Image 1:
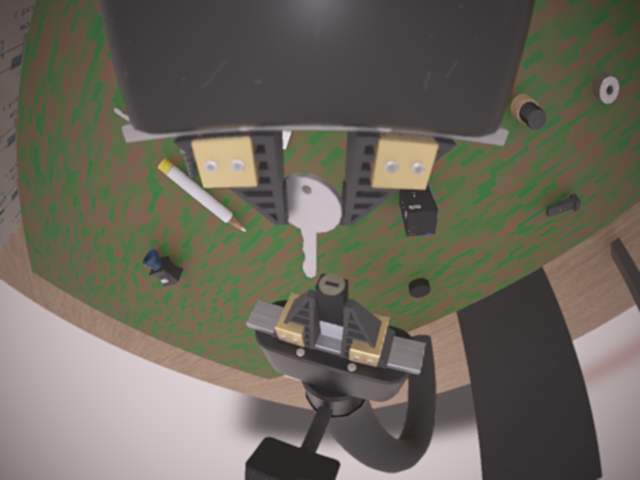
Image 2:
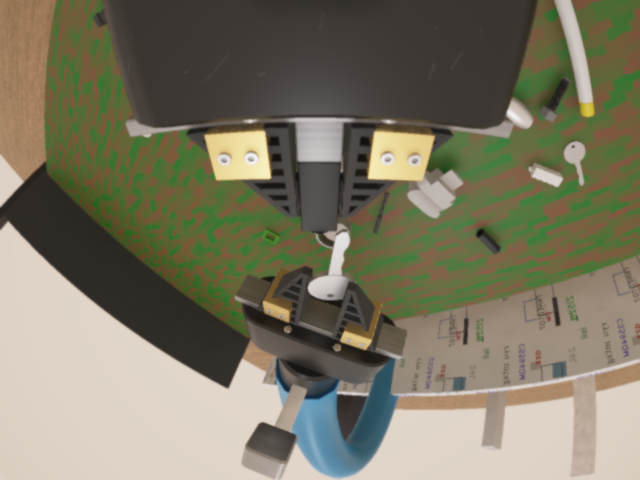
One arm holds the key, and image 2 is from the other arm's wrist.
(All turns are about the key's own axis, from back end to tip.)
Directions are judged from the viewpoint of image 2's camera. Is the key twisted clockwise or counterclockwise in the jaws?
counterclockwise
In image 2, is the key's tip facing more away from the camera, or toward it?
toward
